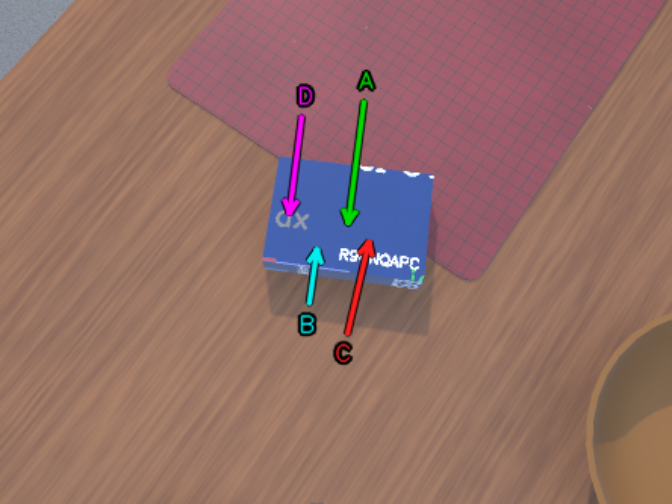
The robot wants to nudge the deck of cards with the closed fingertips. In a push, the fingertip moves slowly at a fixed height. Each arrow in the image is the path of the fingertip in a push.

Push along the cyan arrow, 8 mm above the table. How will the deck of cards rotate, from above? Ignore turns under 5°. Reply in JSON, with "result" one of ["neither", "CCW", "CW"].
{"result": "CW"}
